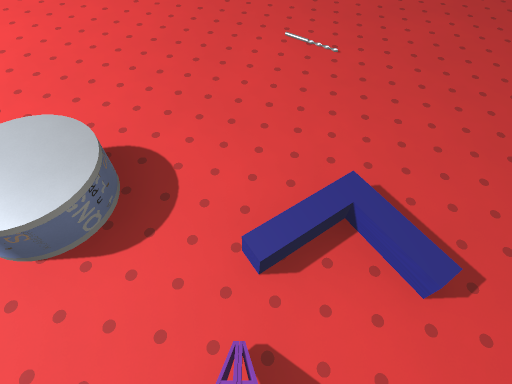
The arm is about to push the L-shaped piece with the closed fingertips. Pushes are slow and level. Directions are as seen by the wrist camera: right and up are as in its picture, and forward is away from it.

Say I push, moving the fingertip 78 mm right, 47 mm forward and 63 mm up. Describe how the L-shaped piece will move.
It slides along with almost no turn.

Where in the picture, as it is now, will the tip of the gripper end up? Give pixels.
[365, 208]
